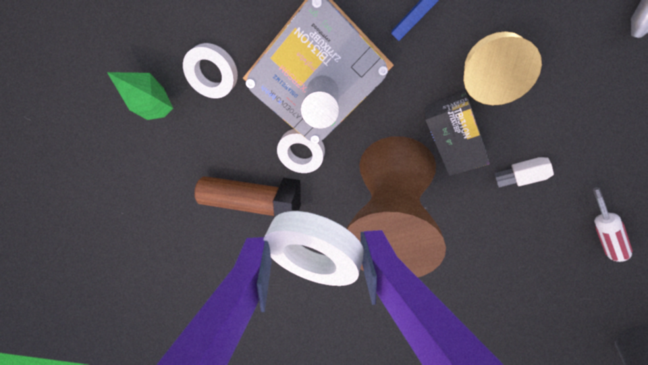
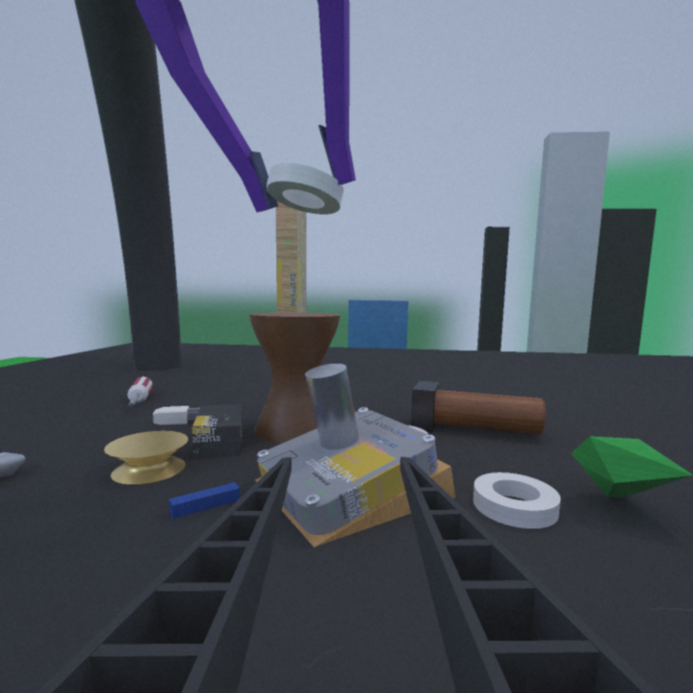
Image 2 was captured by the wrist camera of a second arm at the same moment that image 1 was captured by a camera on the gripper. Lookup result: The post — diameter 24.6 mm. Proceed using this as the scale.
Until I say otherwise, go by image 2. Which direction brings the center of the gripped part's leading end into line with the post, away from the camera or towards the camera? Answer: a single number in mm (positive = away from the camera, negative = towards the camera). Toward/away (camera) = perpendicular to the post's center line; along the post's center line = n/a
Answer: -28.5
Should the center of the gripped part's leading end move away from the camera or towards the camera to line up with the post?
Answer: Towards
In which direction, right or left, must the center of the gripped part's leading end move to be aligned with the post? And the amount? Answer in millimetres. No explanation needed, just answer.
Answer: Left, 7.4 mm
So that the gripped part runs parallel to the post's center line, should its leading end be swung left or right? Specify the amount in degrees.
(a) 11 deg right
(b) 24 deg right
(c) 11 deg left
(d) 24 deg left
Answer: b
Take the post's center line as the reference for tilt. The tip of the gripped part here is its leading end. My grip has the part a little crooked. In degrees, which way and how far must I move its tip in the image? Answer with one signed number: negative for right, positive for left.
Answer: -24°
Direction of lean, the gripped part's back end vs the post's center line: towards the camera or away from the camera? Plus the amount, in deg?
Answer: Away, 15 deg
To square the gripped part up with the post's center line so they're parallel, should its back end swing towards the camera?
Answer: Yes
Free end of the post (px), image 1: (320, 110)
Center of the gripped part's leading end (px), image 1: (317, 240)
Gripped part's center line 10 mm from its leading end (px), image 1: (309, 260)
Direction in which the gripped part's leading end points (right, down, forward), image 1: [0.32, -0.74, 0.58]
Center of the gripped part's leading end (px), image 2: (303, 199)
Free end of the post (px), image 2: (325, 370)
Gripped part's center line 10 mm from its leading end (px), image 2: (307, 182)
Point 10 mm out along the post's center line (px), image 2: (322, 354)
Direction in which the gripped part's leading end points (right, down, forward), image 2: [-0.21, 0.98, 0.00]
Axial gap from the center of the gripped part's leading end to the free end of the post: 97.8 mm
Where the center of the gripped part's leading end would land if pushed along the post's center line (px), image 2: (334, 356)
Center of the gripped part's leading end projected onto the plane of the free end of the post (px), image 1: (324, 151)
